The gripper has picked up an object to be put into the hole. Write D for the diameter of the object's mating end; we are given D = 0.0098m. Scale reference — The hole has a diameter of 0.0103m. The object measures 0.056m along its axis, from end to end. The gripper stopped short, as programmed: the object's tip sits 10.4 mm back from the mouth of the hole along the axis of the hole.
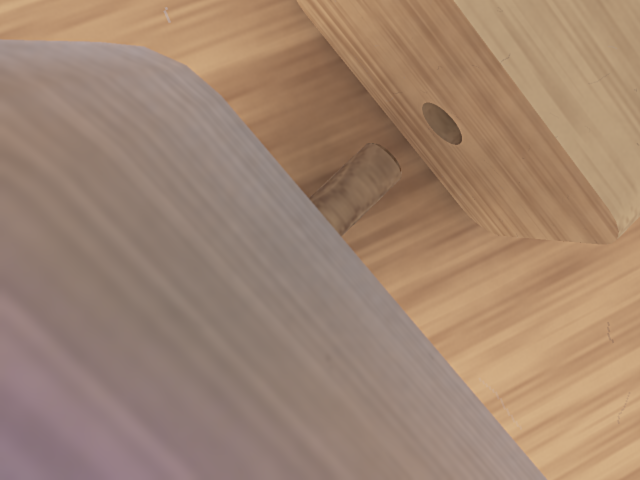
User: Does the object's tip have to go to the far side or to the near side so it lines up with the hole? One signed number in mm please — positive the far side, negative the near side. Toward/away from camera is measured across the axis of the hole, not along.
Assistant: -7.6

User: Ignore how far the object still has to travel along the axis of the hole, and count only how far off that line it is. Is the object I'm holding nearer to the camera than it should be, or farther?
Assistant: It's farther than it should be.

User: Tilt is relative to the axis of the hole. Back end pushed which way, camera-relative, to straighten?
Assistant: Away from the camera.

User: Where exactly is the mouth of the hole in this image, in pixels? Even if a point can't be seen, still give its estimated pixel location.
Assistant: (441, 124)

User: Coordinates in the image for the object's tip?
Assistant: (386, 159)

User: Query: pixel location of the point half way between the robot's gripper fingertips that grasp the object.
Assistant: (273, 259)

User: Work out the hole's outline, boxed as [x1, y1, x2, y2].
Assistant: [422, 102, 462, 144]

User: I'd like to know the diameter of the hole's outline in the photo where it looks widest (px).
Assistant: 54

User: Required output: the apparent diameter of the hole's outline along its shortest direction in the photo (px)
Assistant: 22

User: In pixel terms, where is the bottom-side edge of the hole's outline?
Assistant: (460, 143)

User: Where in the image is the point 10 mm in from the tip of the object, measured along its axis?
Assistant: (351, 192)

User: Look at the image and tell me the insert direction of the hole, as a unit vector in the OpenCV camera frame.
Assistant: [0.73, -0.67, 0.14]

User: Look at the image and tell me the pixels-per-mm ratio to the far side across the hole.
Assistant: 2.1

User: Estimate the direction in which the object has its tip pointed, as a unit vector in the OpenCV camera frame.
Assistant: [0.70, -0.68, 0.20]

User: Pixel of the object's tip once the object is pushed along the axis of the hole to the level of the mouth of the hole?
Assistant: (422, 125)

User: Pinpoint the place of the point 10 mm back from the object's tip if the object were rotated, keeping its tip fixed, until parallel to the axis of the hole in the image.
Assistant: (350, 192)
